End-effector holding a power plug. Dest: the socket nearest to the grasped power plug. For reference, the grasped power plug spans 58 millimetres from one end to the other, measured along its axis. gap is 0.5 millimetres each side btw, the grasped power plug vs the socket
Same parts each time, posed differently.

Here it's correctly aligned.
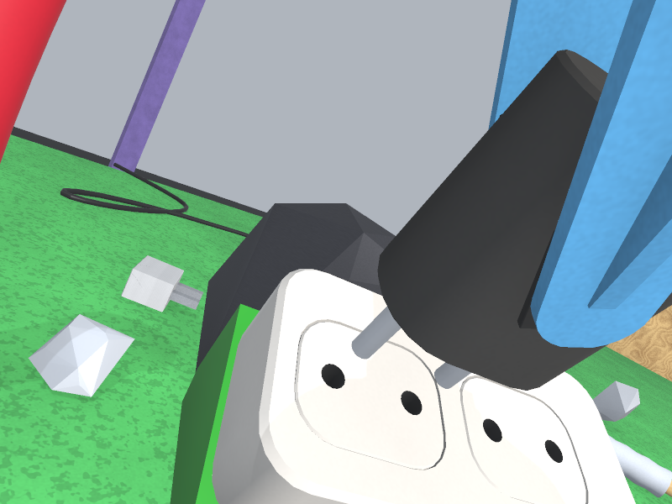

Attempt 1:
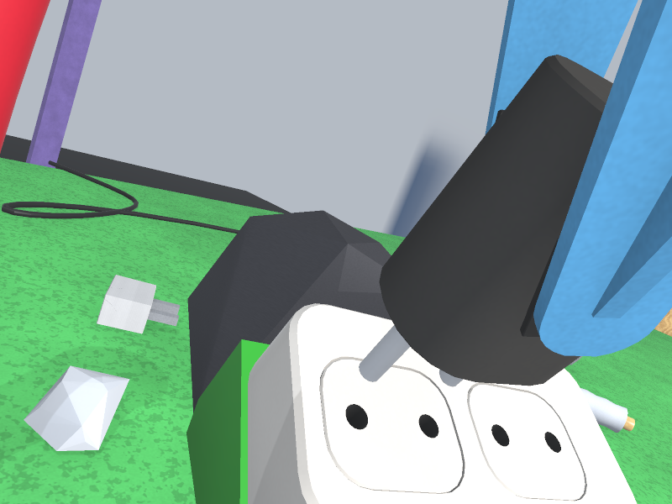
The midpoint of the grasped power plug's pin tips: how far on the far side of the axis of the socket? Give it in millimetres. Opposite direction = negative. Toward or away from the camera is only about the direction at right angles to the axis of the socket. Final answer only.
-5
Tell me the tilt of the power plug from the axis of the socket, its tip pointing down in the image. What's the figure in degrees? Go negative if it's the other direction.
4
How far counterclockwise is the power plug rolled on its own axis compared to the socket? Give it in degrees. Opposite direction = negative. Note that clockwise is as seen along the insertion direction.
5
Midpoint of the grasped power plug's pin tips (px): (409, 375)
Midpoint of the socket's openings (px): (394, 421)
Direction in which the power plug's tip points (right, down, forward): [-0.45, 0.68, 0.58]

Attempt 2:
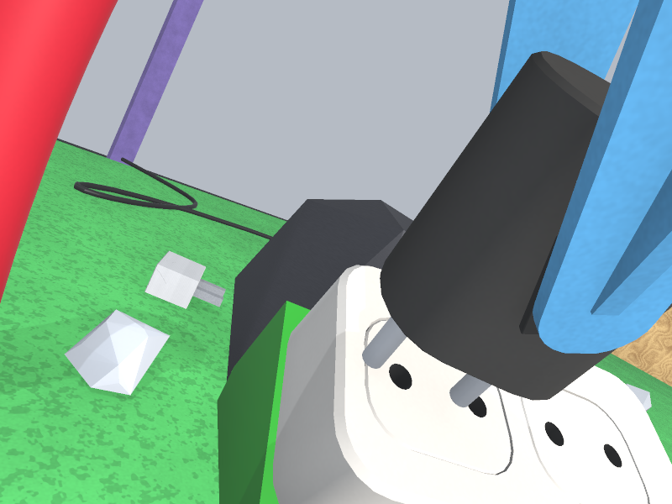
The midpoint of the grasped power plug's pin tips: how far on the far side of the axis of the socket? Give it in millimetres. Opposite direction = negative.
-6
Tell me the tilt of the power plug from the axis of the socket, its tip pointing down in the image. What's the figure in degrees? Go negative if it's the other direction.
6
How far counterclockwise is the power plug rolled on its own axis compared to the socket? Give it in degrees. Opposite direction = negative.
-9
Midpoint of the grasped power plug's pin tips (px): (415, 379)
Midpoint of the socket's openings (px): (439, 391)
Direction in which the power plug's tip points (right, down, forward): [-0.42, 0.69, 0.58]

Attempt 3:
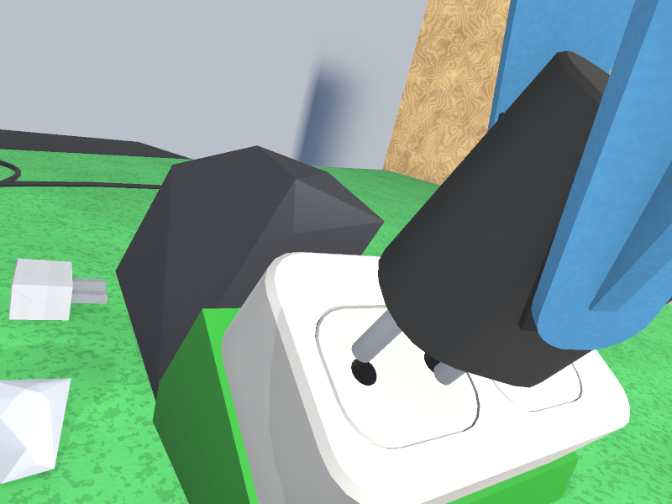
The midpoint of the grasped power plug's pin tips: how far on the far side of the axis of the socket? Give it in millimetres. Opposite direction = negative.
0
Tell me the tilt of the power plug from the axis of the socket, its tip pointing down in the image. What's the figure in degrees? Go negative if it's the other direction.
0
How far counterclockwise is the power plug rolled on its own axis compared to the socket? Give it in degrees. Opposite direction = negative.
-21
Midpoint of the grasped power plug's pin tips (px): (402, 365)
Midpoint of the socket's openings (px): (401, 366)
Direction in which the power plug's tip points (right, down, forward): [-0.49, 0.63, 0.60]

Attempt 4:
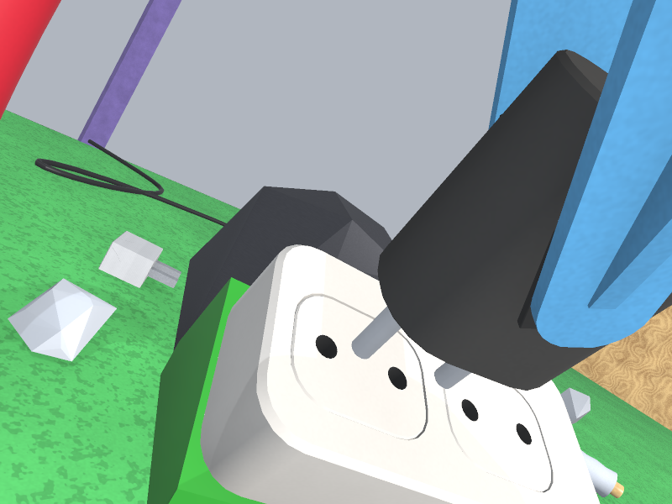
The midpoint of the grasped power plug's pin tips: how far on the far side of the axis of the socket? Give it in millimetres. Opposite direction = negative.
-3
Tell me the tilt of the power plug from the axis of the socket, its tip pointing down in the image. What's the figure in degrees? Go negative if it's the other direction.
4
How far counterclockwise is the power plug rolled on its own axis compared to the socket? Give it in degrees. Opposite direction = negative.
0
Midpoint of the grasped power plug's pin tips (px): (402, 365)
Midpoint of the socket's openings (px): (363, 362)
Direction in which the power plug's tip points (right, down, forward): [-0.49, 0.63, 0.60]

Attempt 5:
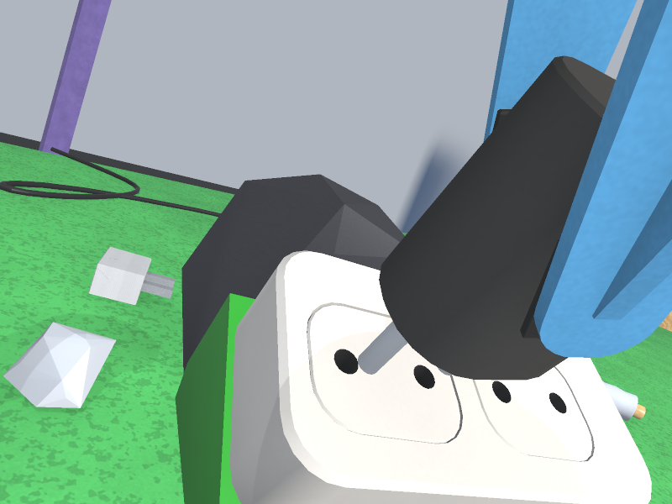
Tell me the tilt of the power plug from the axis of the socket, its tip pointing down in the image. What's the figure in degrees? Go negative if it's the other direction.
1
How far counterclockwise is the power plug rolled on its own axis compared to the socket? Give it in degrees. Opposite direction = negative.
9
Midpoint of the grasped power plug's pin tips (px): (406, 366)
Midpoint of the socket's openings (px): (386, 369)
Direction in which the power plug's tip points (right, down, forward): [-0.46, 0.64, 0.61]

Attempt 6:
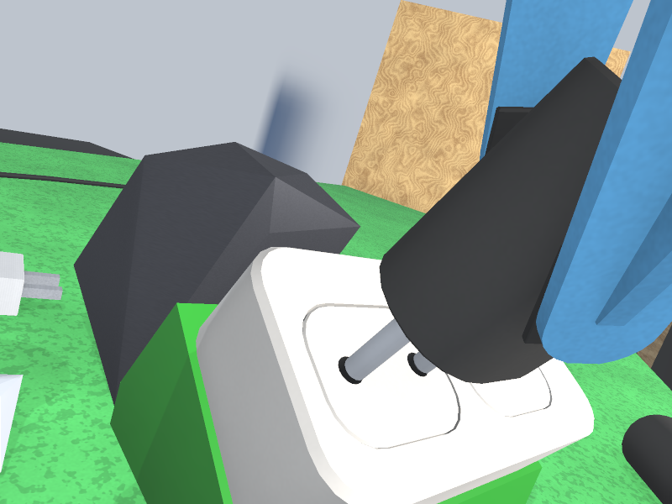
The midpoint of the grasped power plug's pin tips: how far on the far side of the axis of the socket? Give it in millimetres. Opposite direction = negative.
0
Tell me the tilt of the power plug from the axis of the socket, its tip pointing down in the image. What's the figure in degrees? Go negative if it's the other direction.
0
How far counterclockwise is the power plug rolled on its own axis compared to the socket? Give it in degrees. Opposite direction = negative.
0
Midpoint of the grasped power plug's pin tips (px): (389, 367)
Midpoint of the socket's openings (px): (386, 367)
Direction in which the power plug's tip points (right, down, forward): [-0.57, 0.62, 0.53]

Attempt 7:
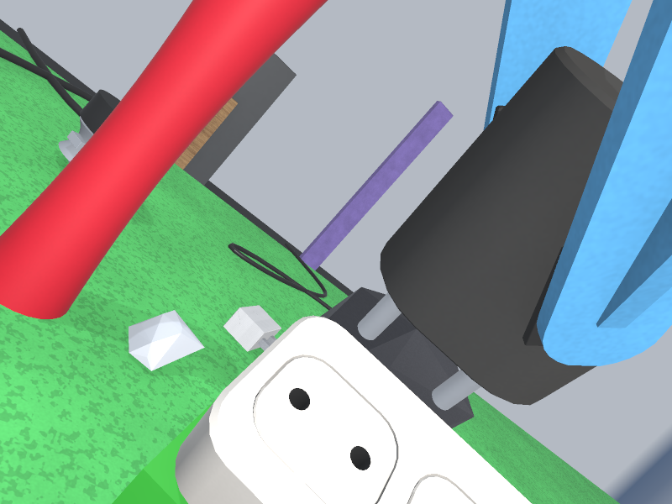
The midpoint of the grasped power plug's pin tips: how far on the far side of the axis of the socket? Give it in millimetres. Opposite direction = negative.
0
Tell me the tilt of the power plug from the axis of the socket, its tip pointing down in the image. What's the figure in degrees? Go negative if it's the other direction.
0
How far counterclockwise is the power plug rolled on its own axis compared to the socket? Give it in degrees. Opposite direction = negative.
0
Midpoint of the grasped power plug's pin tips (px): (402, 365)
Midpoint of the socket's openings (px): (329, 428)
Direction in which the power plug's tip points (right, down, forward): [-0.49, 0.63, 0.60]
